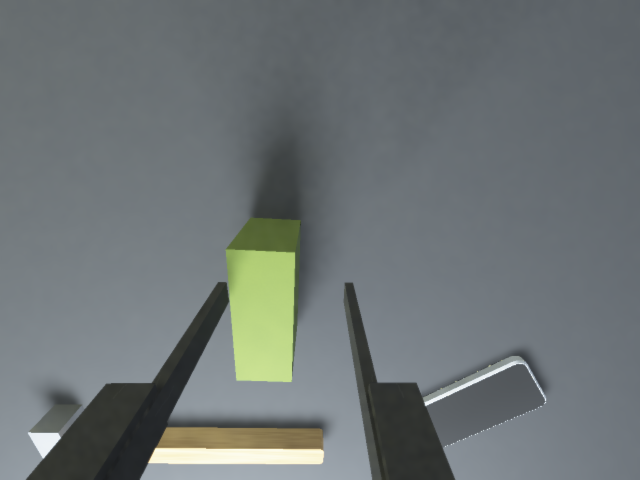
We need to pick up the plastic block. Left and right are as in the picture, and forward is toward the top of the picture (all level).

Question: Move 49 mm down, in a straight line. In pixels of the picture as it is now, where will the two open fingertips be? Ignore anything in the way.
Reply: (249, 252) and (337, 252)

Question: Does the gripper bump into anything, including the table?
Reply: Yes.

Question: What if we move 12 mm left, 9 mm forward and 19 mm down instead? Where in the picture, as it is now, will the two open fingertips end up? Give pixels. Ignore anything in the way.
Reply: (215, 260) and (320, 260)

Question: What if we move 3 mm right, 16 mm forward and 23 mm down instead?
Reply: (241, 246) and (345, 247)

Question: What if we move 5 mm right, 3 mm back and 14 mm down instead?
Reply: (245, 282) and (349, 282)

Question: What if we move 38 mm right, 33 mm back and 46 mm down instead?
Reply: (305, 293) and (387, 294)

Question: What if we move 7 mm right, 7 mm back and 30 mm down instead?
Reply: (254, 274) and (349, 274)

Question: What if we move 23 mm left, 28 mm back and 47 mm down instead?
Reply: (222, 288) and (306, 288)
